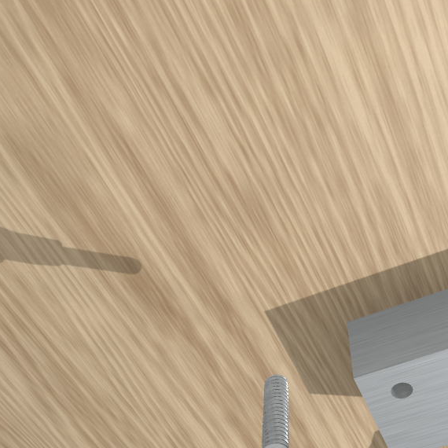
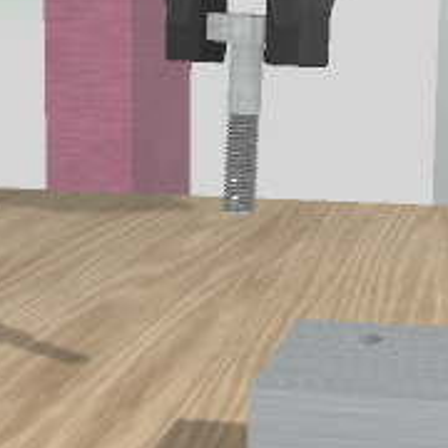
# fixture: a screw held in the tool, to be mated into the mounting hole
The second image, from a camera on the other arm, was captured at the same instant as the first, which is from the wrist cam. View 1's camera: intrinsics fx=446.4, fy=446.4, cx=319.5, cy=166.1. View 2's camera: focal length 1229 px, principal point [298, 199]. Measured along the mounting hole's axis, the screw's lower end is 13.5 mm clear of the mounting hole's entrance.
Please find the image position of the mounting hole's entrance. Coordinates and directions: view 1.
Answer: [401, 390]

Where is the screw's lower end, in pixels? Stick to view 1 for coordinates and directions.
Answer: [276, 382]

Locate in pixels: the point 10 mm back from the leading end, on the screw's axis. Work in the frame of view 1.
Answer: [275, 419]

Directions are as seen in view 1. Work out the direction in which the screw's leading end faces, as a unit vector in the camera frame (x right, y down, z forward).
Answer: [-0.08, -0.38, 0.92]

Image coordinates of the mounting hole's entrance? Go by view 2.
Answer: [361, 338]

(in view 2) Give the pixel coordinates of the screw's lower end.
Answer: [238, 212]

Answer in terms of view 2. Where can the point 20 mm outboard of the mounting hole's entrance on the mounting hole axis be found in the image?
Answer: [364, 208]

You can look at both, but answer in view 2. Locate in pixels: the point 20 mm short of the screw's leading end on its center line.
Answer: [244, 100]

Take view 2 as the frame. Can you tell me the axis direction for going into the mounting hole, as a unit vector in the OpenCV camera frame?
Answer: [-0.02, 0.99, 0.15]

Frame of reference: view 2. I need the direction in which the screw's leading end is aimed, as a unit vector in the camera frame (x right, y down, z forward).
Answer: [-0.06, 0.98, 0.18]

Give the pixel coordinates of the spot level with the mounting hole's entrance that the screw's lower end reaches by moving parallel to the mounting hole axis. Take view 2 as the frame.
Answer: [238, 286]

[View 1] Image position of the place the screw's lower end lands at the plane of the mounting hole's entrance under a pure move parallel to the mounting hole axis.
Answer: [279, 342]

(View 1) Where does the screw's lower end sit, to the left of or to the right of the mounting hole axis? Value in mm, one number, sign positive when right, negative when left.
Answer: -33.7

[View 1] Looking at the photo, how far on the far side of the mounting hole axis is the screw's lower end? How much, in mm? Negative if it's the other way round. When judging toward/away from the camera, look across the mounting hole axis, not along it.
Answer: -22.5

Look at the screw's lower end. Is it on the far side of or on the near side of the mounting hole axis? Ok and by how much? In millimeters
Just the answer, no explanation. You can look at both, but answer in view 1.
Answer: 22.5 mm to the near side

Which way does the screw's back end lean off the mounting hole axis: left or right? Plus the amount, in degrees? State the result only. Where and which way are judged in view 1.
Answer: 3° right
